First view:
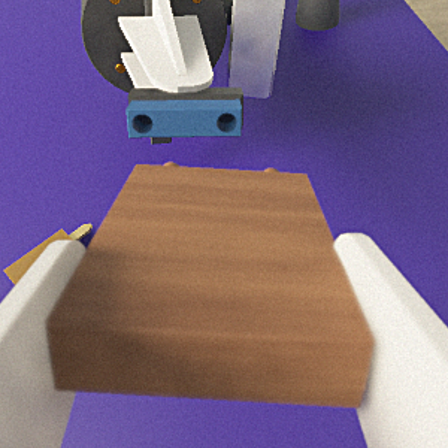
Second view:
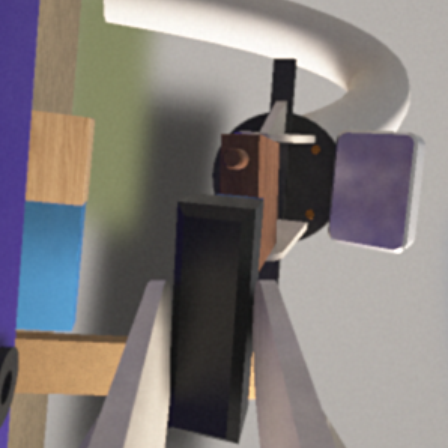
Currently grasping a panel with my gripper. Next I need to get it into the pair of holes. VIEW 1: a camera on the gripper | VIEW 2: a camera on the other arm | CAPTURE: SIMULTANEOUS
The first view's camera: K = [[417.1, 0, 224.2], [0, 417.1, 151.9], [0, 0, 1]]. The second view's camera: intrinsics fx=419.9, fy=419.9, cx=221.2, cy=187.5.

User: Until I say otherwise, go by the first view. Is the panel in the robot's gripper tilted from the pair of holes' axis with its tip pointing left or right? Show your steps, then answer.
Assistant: Tip at (221, 174)
50 mm back along its center line: (212, 304)
If it were straight, that would be at (232, 309)
The difference has a component of 19.7 px left
At about 6.54 px/mm, that's 19.7 / 6.54 = 3.0 mm
Its back end leans asin(3.0 / 50) = 3° that way, so its tip points right
Answer: right
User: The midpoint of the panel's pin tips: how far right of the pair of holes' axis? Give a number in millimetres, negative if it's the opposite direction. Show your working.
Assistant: Tip at (221, 174), pair of holes at (184, 123)
Gap along the axis ≈ 24.0 mm
Pushed straight in, it lands at (218, 142)
Its miss has a component of 34.7 px right
Scale that way ≈ 3.18 px/mm
Offset = 34.7 / 3.18 = 10.9 mm
Answer: 10.9
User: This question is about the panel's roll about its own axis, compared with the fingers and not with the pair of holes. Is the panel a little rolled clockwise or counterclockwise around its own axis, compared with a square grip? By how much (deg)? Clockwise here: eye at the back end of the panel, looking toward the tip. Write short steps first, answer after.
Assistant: Across its tip, its midline runs from (161, 170) to (281, 177)
Square in the fingers, that would run from (161, 173) to (281, 174)
So it's rolled about 3° clockwise
Answer: 3° clockwise
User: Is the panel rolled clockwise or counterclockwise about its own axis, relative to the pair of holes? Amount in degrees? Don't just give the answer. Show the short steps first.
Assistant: Across its tip, its midline runs from (161, 170) to (281, 177)
Matched to the pair of holes, that would run from (161, 173) to (281, 174)
So it's rolled about 3° clockwise
Answer: 3° clockwise
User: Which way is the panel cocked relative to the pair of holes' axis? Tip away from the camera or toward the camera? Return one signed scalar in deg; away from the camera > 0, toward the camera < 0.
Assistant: 1
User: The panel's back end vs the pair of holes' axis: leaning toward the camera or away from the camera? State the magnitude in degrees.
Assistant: 1° toward
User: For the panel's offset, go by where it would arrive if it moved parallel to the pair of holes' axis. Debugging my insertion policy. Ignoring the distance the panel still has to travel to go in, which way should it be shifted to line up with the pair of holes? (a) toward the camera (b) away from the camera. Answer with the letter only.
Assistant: a
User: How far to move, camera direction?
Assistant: 6.0 mm toward the camera.
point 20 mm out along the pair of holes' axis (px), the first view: (181, 146)
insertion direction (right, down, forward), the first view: [-0.04, -0.37, 0.93]
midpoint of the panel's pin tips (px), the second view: (230, 208)
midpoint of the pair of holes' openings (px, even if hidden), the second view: (235, 279)
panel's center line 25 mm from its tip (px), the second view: (247, 200)
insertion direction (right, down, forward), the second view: [-0.22, 0.11, -0.97]
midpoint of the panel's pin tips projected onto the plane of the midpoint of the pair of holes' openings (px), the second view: (207, 226)
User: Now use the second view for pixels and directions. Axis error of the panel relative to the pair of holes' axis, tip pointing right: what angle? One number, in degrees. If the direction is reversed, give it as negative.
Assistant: -1
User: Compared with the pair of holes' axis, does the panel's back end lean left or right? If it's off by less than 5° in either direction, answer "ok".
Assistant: ok
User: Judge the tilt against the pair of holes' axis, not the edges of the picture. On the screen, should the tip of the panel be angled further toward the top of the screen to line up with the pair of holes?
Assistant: No
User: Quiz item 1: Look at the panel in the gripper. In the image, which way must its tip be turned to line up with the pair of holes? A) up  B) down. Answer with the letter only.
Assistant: B
